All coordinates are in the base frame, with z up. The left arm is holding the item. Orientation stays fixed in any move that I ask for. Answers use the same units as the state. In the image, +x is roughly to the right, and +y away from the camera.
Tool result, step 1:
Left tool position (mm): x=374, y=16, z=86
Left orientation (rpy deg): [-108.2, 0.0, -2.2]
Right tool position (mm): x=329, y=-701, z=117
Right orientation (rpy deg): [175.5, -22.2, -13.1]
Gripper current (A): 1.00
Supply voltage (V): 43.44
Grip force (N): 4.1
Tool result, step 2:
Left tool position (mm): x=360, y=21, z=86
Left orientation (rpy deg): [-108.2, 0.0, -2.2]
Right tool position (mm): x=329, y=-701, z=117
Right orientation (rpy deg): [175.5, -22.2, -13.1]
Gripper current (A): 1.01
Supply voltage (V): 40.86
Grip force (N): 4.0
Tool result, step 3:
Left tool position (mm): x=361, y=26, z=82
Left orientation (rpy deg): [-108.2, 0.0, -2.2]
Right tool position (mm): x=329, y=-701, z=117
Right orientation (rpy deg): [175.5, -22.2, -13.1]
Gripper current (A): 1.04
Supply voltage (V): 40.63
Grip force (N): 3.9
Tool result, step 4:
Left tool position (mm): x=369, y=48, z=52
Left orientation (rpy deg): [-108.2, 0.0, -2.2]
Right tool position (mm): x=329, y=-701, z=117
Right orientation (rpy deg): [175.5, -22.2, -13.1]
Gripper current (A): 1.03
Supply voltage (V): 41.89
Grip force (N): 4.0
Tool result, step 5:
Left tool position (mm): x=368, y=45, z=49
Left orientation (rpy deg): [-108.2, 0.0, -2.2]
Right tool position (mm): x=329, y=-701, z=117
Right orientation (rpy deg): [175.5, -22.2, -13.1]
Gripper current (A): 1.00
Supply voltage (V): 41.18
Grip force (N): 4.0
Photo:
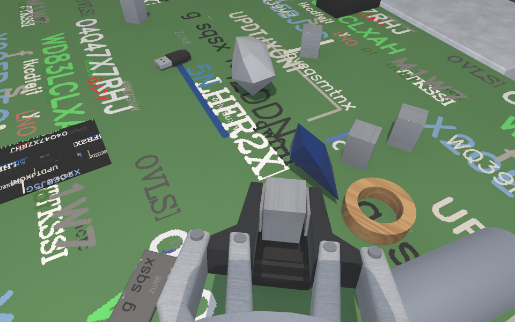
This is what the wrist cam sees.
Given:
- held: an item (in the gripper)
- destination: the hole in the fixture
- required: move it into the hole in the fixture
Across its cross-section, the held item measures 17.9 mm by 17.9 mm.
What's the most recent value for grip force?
4.0 N

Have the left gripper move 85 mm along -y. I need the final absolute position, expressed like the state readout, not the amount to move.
x=368, y=-40, z=49

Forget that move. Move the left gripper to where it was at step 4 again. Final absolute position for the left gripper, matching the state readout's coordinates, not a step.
x=369, y=48, z=52
